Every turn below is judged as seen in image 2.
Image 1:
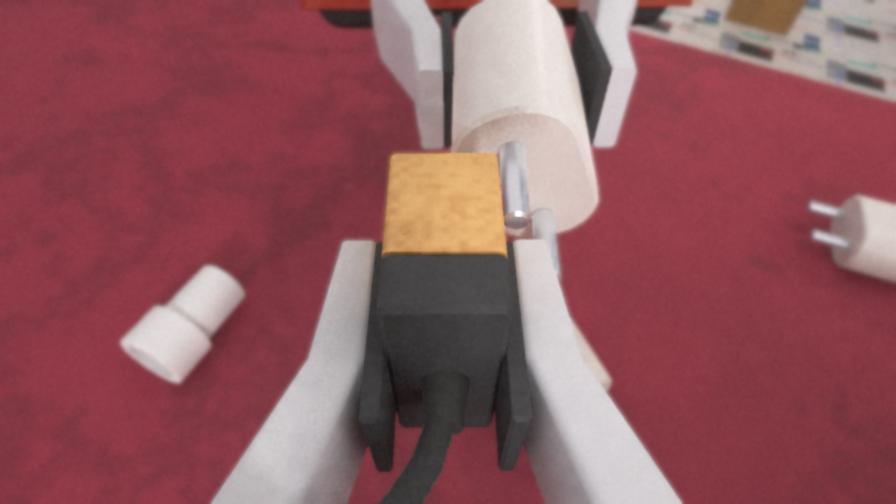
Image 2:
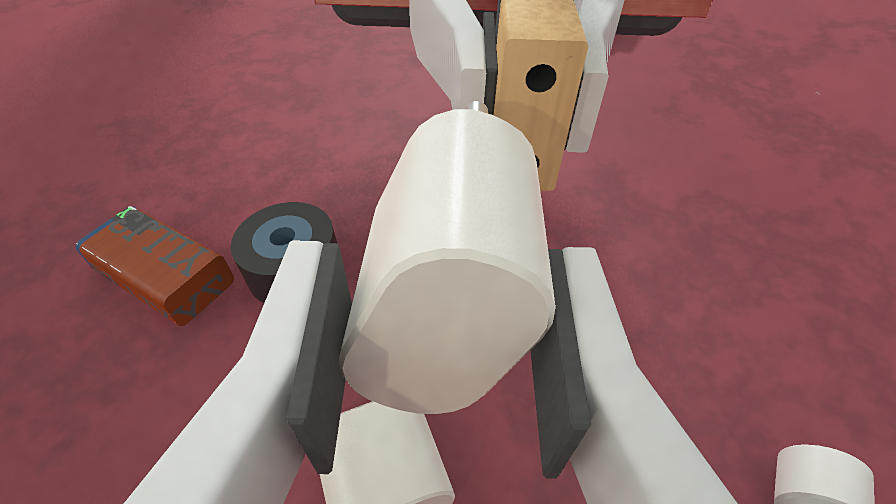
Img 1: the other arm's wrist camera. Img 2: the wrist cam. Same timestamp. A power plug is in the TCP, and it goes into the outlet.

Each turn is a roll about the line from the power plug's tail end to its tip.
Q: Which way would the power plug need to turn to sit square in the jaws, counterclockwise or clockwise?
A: Counterclockwise
